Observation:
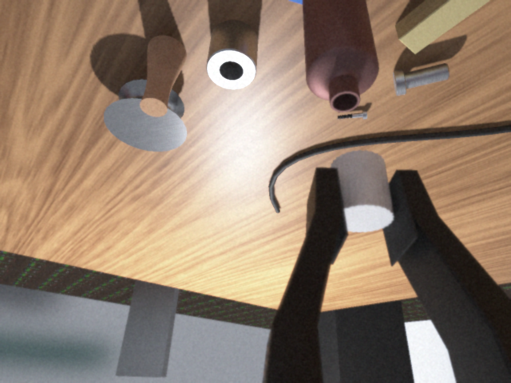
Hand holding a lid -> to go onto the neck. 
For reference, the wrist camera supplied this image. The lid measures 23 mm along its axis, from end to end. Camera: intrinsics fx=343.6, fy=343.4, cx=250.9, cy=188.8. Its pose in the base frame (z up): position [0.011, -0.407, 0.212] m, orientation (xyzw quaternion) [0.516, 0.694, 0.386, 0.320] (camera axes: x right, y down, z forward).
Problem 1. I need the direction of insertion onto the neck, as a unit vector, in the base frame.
[0.00, 0.00, -1.00]

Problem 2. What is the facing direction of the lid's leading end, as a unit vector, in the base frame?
[0.03, 0.05, -1.00]

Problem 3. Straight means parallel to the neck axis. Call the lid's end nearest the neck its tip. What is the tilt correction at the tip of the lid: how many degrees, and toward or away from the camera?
3.1° toward the camera

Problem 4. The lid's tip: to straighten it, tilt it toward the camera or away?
Toward, by 3.1°.

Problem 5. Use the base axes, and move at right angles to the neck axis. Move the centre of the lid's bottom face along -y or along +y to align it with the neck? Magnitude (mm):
2 mm -y

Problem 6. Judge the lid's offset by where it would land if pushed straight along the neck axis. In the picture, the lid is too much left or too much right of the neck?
Too much right

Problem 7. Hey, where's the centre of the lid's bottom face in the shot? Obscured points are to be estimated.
(357, 166)

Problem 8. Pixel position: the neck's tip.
(344, 102)

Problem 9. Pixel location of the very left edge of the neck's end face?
(329, 105)

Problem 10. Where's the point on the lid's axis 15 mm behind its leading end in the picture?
(360, 199)

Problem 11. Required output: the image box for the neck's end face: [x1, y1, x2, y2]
[329, 91, 360, 112]

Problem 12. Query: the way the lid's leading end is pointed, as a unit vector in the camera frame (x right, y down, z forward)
[0.08, -0.84, 0.53]

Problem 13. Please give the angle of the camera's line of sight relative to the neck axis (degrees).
46.9

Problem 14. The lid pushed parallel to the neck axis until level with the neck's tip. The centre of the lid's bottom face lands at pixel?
(348, 102)
